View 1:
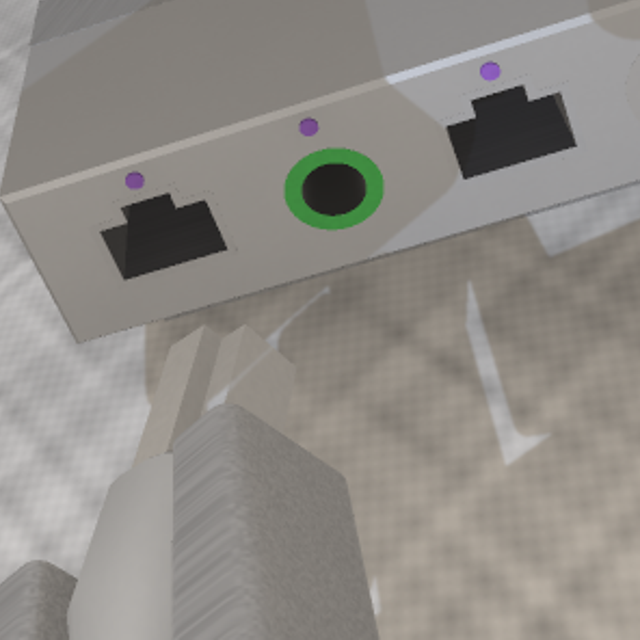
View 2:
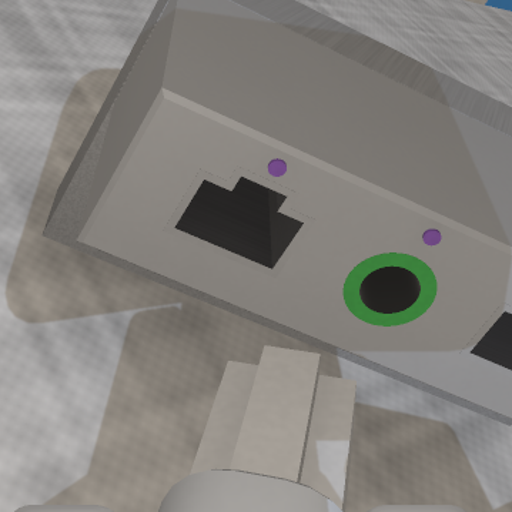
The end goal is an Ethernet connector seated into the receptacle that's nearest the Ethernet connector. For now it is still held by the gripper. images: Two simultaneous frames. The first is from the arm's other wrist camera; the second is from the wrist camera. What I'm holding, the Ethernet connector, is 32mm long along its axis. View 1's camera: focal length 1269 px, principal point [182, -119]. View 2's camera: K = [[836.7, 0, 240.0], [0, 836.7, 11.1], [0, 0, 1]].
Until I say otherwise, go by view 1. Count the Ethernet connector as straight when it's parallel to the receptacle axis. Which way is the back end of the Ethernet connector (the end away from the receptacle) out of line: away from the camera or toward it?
Away from the camera
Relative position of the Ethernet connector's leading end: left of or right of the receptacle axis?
right
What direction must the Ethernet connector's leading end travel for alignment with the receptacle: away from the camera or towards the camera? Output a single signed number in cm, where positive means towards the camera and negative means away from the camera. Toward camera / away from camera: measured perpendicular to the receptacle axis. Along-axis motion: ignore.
-0.04
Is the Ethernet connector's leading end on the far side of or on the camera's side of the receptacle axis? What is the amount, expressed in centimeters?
0.04 cm to the camera's side
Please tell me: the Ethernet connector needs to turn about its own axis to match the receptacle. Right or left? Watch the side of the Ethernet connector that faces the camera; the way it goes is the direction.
right
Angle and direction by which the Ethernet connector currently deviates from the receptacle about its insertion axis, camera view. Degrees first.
28° counterclockwise
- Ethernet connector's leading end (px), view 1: [230, 369]
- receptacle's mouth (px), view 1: [164, 240]
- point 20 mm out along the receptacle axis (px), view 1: [160, 381]
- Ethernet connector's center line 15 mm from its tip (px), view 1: [193, 507]
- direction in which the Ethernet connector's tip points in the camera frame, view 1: [0.24, -0.45, 0.86]
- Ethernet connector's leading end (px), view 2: [290, 399]
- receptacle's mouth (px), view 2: [239, 225]
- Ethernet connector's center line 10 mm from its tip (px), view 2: [271, 487]
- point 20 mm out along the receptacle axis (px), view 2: [238, 370]
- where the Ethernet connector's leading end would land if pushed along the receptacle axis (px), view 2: [281, 259]
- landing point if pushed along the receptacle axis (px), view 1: [225, 237]
